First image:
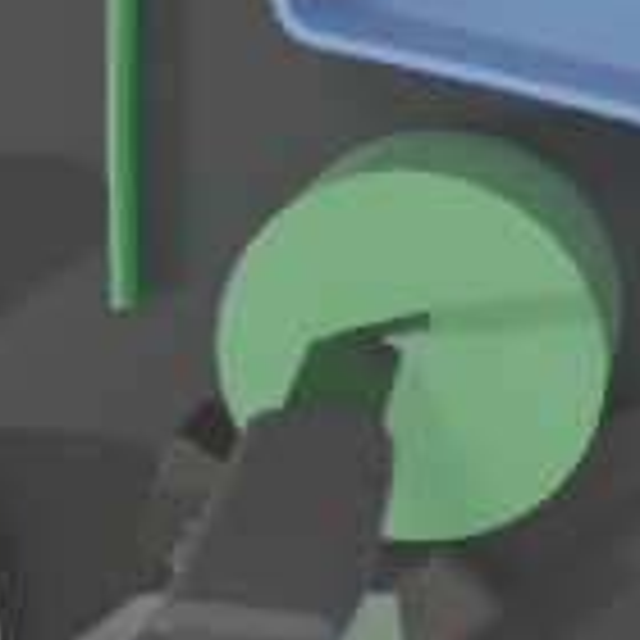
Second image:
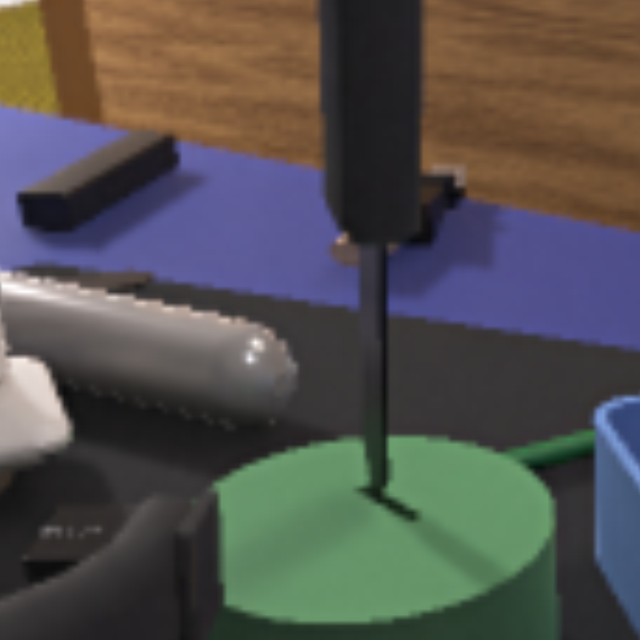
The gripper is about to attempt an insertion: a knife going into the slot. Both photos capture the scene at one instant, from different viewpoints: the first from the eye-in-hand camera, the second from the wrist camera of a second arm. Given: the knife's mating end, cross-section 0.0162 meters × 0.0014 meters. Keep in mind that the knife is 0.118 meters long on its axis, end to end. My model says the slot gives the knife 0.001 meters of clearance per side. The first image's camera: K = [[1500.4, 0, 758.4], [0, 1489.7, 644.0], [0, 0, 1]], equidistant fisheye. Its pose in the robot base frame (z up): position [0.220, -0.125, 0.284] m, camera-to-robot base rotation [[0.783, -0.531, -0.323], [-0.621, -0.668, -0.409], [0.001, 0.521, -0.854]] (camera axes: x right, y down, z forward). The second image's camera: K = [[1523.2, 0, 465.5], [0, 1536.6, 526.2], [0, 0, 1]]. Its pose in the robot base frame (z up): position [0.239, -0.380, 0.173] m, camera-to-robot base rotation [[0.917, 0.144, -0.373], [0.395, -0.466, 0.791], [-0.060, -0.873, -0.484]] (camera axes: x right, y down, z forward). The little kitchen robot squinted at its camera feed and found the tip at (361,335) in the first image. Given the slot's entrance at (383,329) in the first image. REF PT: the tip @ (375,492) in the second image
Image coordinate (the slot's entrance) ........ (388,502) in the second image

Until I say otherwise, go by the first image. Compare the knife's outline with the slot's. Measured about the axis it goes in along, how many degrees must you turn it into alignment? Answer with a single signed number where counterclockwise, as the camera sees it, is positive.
+23 degrees
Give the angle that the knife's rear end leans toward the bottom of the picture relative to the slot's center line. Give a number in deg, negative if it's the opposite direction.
-1
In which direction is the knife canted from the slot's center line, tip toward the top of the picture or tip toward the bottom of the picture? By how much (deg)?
down, 1°
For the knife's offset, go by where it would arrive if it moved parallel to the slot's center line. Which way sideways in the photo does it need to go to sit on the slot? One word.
right
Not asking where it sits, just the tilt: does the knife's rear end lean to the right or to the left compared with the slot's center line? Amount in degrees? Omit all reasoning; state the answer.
right, 8°
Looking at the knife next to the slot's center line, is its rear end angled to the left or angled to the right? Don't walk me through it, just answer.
right
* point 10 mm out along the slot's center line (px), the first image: (370,349)
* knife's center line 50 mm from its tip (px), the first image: (324,438)
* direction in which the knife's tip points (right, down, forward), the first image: [-0.13, -0.50, 0.86]
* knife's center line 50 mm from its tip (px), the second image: (372,255)
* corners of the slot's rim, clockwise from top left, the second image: (354,490), (367,484), (423,515), (409,521)
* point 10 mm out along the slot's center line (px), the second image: (383,455)
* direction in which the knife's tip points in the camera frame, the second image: [-0.02, 0.82, 0.57]
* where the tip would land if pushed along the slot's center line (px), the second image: (375,495)
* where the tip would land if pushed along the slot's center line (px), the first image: (362,334)
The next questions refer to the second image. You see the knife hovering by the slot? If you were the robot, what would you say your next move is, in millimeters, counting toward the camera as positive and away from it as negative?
+3.5 mm
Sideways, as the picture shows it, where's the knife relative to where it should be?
Too far left
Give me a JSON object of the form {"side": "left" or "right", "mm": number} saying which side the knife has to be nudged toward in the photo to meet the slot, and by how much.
{"side": "right", "mm": 2.2}
